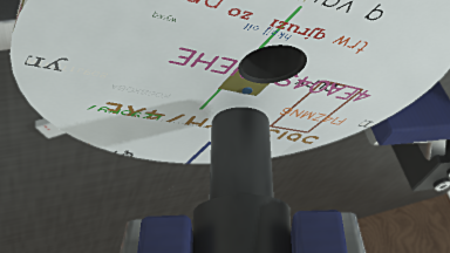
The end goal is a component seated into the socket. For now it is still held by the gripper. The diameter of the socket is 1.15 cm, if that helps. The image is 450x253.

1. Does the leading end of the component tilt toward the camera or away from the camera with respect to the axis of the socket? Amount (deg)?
0°

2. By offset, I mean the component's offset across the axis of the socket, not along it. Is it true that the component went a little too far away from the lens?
Yes

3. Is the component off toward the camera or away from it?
away

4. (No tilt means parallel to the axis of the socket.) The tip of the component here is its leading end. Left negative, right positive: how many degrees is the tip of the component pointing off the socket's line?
5°

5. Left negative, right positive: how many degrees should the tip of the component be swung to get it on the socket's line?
-5°

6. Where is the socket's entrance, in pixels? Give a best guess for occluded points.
x=272, y=65

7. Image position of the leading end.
x=240, y=120

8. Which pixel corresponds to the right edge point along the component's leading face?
x=267, y=118

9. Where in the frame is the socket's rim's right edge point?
x=303, y=60

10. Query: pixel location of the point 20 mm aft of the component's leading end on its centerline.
x=242, y=235

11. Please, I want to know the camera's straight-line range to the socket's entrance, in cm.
9.8 cm

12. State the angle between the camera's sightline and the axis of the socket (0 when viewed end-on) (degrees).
59°

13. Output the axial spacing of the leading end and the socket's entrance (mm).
4 mm

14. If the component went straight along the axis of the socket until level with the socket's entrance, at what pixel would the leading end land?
x=238, y=101

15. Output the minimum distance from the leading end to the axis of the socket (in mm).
14 mm
